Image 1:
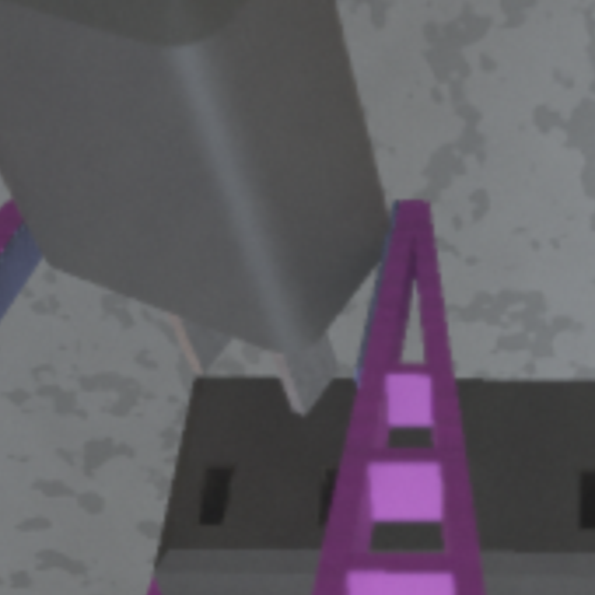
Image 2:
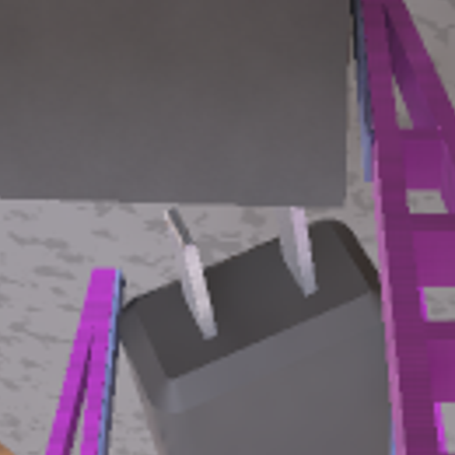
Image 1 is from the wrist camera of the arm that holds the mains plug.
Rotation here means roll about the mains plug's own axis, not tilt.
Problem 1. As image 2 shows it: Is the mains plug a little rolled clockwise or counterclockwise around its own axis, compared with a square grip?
counterclockwise
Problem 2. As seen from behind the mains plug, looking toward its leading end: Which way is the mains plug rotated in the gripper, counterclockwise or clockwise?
clockwise
